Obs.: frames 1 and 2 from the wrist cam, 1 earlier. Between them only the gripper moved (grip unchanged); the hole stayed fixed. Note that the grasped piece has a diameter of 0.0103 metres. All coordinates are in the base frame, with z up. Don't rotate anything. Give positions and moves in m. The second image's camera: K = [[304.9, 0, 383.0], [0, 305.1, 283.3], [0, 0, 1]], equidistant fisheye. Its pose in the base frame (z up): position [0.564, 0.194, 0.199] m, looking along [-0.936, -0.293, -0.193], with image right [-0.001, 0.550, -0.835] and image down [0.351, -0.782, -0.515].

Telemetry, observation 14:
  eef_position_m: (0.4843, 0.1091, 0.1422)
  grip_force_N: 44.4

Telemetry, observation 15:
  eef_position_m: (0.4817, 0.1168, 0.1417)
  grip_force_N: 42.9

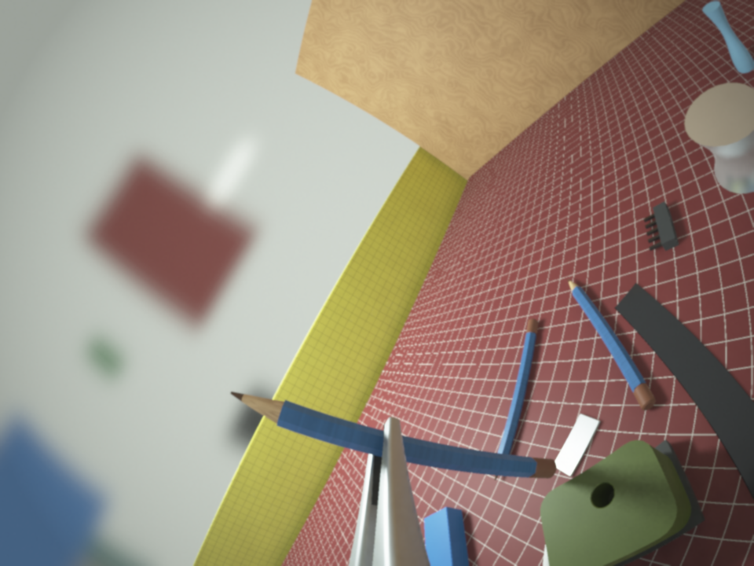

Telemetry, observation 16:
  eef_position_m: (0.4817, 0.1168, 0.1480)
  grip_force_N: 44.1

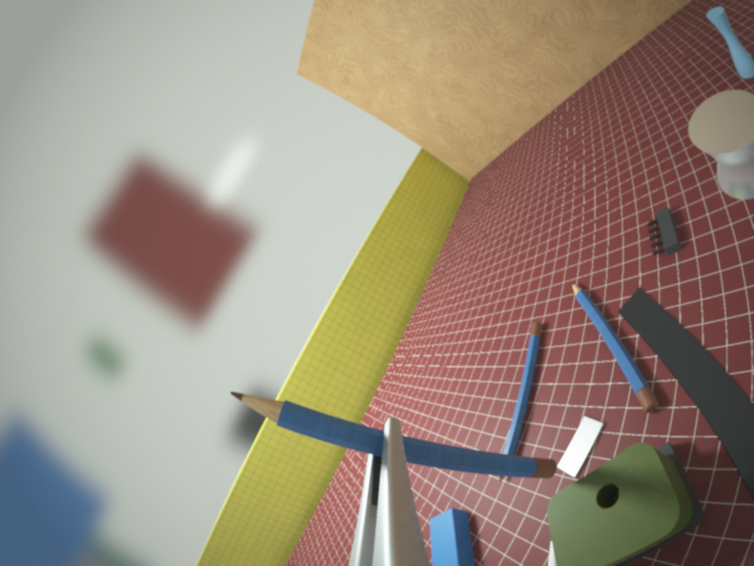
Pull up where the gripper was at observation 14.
(0.4843, 0.1091, 0.1422)

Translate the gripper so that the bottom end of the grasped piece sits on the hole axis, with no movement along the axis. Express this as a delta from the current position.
(0.0298, 0.0166, 0.0000)
